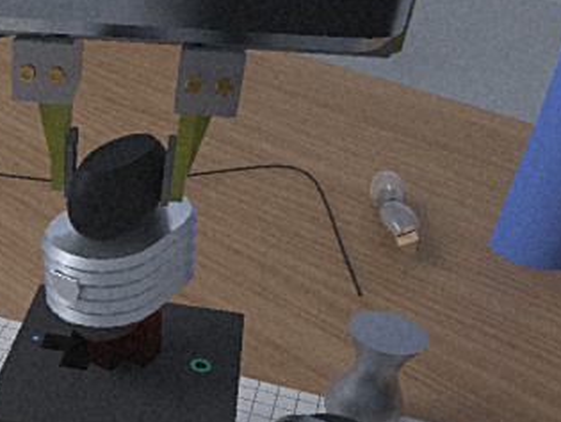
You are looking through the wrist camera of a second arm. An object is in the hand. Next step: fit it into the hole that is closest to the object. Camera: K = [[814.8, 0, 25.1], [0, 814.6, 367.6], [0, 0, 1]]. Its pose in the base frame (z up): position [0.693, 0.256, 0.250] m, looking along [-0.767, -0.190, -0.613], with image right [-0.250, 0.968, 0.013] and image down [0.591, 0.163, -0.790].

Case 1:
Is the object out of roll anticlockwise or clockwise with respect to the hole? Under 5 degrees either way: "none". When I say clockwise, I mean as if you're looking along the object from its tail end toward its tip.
clockwise
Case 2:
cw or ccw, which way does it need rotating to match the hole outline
ccw
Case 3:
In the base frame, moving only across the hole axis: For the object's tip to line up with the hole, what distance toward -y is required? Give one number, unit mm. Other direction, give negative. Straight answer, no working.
+15
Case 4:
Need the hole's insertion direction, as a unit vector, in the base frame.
[0.00, 0.00, -1.00]
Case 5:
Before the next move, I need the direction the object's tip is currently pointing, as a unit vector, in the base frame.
[-0.04, 0.09, -0.99]
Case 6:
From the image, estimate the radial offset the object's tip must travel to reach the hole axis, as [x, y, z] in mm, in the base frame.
[-0.1, -15.3, 0.0]
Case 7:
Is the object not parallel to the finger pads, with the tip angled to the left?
no
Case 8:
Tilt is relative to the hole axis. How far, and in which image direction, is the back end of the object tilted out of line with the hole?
6° to the left
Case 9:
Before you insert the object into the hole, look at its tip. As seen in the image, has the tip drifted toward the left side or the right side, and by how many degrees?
The right side, 6 degrees
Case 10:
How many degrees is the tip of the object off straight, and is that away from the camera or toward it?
2°, away from the camera
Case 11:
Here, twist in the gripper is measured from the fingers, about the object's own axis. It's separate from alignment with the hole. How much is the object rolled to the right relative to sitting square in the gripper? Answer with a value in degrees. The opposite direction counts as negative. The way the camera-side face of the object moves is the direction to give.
-32
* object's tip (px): (122, 348)
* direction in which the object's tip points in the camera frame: [0.09, 0.77, 0.63]
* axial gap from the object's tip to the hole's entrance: 2 mm
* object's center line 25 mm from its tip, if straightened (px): (128, 290)
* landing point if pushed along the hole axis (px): (121, 352)
